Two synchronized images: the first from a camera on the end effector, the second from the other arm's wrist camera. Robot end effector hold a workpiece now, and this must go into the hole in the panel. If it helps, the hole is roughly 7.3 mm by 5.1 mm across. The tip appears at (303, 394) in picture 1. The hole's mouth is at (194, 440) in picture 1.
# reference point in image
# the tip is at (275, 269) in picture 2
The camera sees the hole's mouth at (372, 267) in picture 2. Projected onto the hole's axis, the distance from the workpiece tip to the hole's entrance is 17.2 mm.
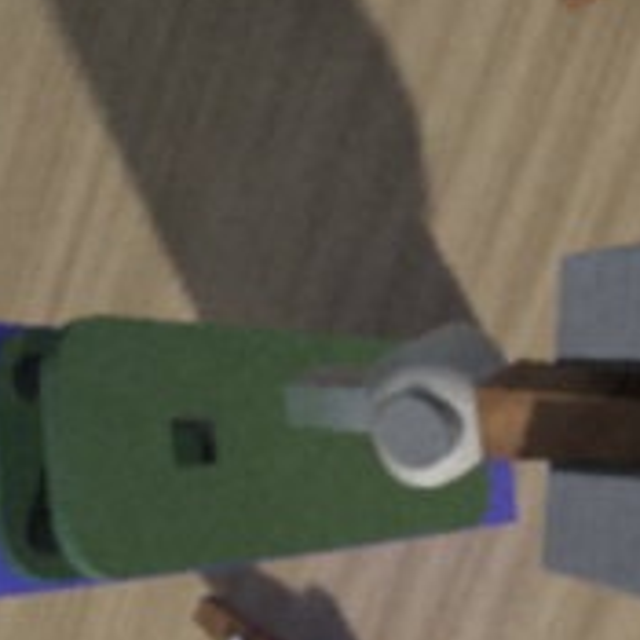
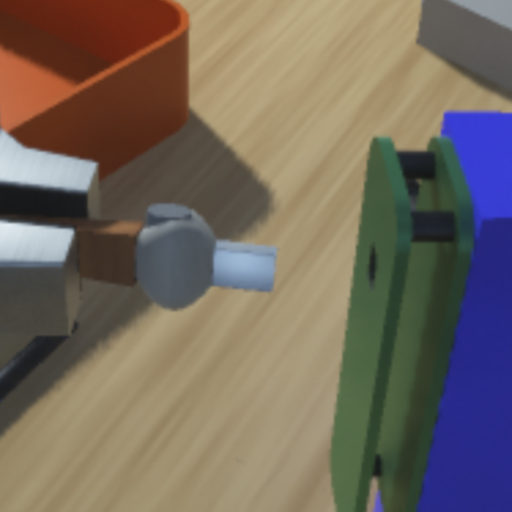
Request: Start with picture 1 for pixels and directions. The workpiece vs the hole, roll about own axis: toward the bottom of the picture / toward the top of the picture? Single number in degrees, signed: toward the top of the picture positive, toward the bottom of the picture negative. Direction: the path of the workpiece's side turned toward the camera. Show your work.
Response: Across its tip, its midline runs from (300, 373) to (306, 414)
Matched to the hole, that would run from (304, 372) to (302, 416)
So it's rolled about 19° toward the bottom of the picture
Answer: -19
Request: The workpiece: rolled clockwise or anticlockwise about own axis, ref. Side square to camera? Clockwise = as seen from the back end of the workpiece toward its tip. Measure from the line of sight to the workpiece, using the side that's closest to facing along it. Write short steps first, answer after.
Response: Across its tip, its midline runs from (300, 373) to (306, 414)
Square to the camera, that would run from (305, 372) to (302, 416)
So it's rolled about 20° anticlockwise
Answer: Anticlockwise
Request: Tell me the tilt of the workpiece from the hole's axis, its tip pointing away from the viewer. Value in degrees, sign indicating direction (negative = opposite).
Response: +2
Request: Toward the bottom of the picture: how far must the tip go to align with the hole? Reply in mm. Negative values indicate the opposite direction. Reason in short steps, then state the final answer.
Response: Tip at (303, 394), hole at (194, 440)
Gap along the axis ≈ 17.2 mm
Pushed straight in, it lands at (179, 414)
Its miss has a component of 28.7 px toward the top of the picture
Scale that way ≈ 9.08 px/mm
Offset = 28.7 / 9.08 = 3.2 mm
Answer: +3.2
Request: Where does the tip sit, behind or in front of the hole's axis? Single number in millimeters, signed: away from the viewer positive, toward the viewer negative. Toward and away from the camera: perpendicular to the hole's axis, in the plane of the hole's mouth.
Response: -1.9
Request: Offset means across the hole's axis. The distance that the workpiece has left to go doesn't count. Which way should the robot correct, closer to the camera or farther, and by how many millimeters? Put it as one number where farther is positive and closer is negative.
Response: +1.9 mm
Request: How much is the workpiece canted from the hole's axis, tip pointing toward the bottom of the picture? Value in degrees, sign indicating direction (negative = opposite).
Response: -11
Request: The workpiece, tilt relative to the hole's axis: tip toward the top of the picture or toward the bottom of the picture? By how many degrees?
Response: Up, 11°
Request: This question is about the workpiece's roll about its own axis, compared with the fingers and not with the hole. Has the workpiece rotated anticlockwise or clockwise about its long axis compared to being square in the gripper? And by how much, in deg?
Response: Anticlockwise, 20°
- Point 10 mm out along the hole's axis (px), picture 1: (264, 430)
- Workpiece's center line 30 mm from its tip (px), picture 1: (572, 412)
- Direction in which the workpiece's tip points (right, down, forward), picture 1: [-0.83, -0.02, 0.55]
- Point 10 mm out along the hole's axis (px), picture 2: (314, 268)
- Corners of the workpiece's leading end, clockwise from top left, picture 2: (277, 246), (274, 283), (272, 293), (276, 255)
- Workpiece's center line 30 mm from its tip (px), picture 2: (94, 249)
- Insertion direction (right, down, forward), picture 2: [0.99, -0.03, 0.17]
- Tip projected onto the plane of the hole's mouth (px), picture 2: (376, 268)
